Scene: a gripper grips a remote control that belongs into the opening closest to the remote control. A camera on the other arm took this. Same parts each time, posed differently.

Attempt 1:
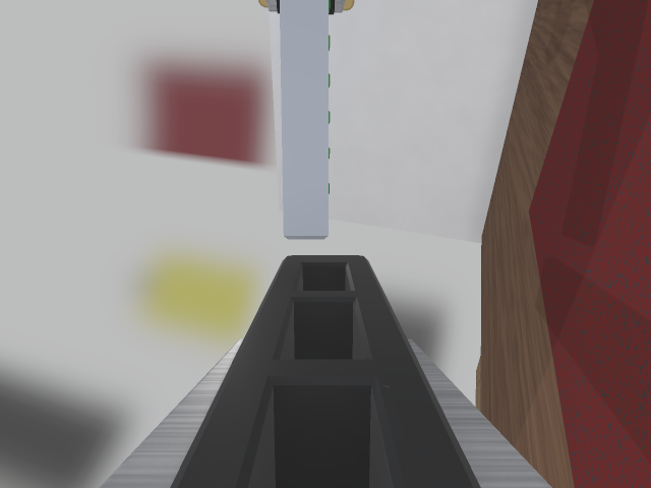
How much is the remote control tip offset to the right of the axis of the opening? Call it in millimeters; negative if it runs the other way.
-6.6
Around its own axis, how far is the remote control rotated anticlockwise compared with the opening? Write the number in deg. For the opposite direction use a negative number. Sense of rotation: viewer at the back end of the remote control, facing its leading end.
2
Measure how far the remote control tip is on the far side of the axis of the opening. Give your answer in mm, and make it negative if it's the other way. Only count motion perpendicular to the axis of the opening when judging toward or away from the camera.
0.7
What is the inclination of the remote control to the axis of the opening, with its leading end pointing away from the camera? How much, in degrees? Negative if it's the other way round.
0
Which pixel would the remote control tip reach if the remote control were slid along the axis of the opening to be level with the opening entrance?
(306, 274)
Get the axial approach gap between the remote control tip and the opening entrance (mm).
16.5

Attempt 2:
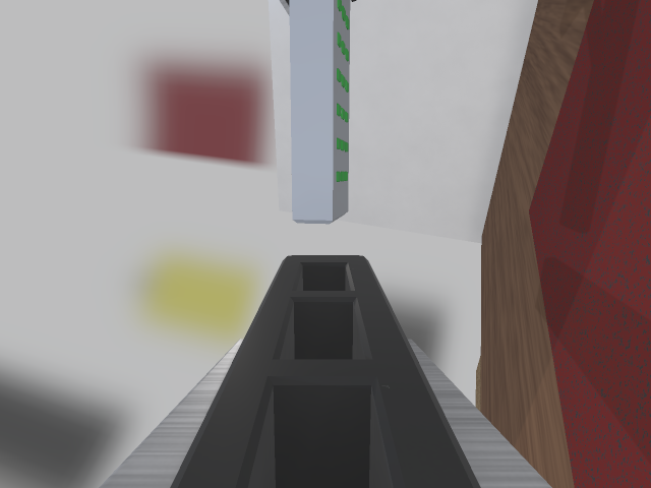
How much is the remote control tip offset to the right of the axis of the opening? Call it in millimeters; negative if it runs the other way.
-0.3
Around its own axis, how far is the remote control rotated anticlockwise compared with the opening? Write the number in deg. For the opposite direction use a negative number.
-11
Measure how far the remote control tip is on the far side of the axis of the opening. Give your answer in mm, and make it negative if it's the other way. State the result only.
12.0
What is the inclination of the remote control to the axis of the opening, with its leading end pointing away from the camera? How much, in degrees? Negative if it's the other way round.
0
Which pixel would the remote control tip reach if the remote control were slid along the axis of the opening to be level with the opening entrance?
(323, 267)
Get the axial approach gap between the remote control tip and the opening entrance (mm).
20.6
